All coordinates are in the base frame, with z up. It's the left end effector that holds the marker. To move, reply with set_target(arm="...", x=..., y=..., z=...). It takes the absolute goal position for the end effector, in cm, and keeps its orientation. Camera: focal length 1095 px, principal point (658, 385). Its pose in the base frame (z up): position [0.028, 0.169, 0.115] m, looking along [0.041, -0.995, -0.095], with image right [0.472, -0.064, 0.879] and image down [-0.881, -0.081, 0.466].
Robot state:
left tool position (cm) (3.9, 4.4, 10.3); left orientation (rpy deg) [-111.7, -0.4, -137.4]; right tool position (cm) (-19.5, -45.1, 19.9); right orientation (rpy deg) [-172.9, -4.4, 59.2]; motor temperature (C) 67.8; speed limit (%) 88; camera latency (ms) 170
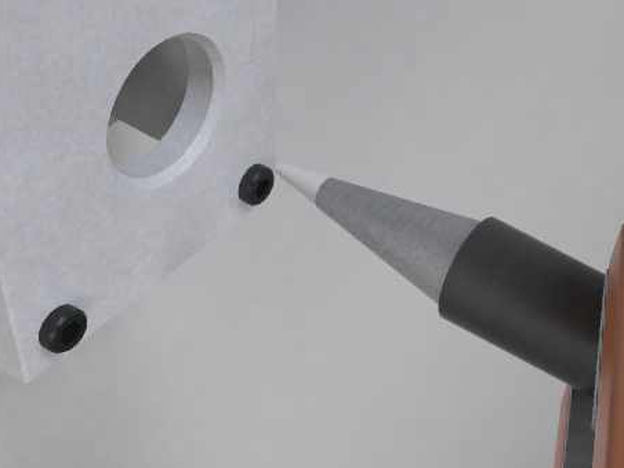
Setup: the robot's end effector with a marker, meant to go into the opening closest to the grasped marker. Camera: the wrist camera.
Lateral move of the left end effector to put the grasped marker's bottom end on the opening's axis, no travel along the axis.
set_target(arm="left", x=3.9, y=4.5, z=10.3)
